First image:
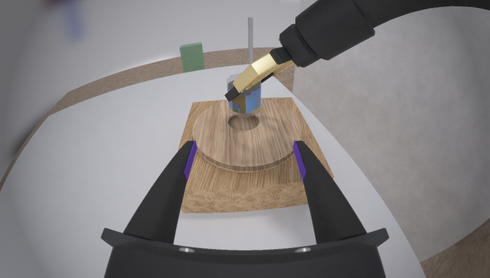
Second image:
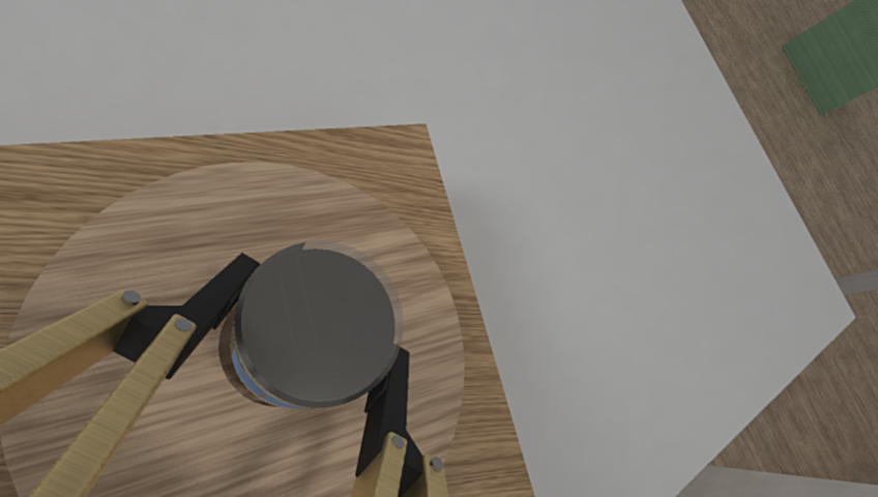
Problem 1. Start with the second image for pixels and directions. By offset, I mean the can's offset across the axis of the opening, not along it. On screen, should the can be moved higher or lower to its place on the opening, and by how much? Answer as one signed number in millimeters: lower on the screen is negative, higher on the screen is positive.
+2 mm
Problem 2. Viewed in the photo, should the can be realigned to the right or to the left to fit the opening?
Left
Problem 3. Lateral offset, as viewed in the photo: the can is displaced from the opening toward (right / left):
Right
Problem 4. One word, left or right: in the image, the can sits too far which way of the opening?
right
